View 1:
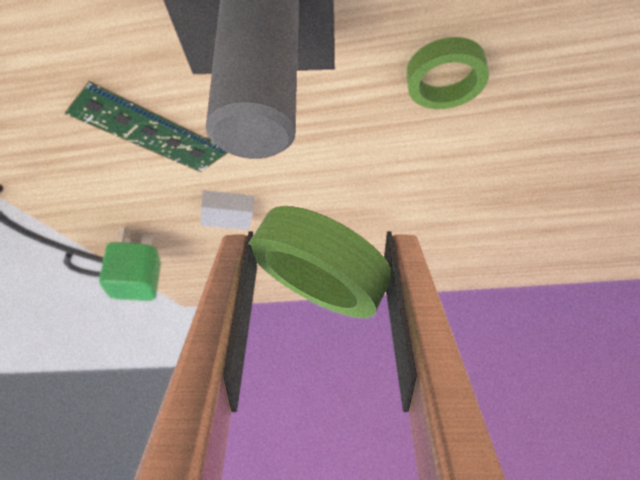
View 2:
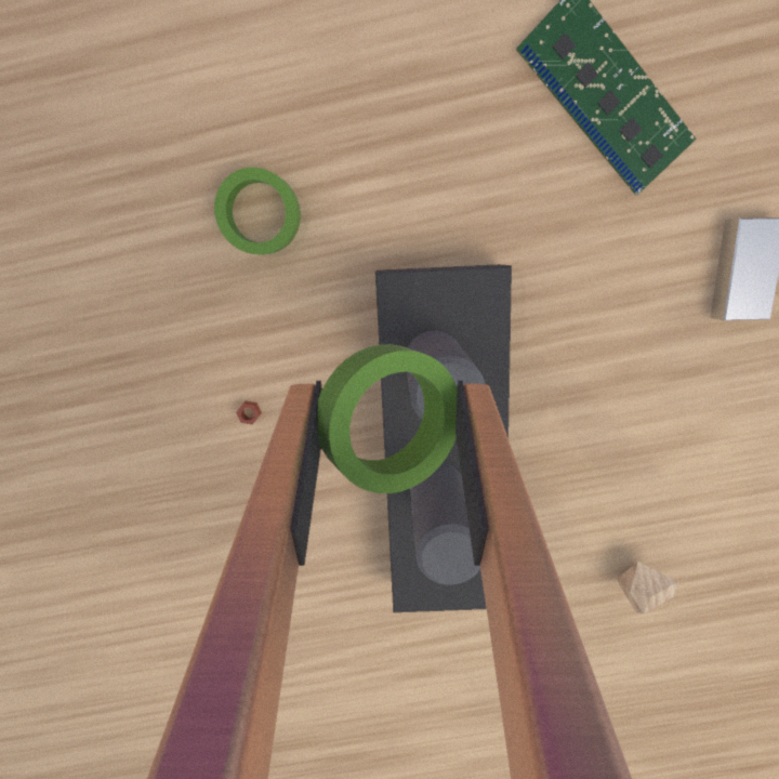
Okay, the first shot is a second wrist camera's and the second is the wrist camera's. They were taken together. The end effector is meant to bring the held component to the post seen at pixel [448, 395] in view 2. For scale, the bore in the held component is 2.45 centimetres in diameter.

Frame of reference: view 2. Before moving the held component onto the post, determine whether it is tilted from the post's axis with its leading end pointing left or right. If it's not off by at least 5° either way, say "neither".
Left

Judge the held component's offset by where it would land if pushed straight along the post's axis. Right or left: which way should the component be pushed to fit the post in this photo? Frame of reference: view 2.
It should be pushed to the right.

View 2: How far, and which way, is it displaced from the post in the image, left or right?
19 mm left

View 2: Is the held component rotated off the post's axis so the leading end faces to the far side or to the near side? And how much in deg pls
6° to the near side

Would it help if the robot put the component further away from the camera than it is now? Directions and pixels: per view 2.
Yes
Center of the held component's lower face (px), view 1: (328, 248)
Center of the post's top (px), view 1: (250, 138)
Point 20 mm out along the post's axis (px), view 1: (246, 205)
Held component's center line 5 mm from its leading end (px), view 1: (318, 265)
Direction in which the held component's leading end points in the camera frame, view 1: [0.46, -0.81, 0.36]
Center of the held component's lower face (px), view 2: (381, 412)
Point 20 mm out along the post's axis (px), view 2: (457, 415)
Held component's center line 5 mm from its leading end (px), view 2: (390, 418)
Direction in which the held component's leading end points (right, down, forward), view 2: [-0.46, -0.24, 0.86]
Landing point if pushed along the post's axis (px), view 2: (382, 382)
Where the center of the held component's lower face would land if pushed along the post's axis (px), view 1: (327, 146)
